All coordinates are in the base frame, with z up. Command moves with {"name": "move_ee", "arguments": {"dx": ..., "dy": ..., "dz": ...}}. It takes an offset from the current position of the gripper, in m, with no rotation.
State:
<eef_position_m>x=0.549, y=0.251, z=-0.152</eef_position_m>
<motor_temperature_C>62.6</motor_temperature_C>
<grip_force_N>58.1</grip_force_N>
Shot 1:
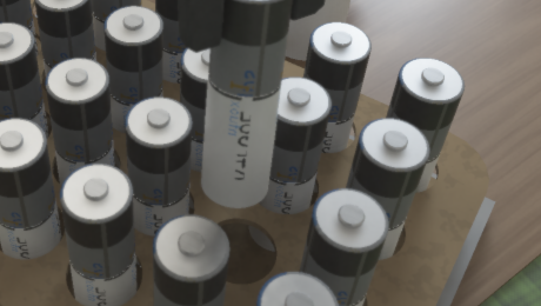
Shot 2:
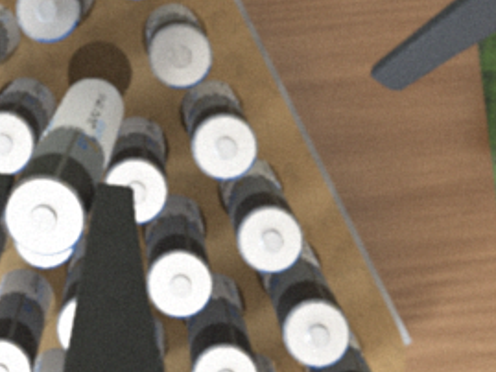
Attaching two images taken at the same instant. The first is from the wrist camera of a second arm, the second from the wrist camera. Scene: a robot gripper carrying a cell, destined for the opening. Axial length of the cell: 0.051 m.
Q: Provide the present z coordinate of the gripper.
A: -0.152
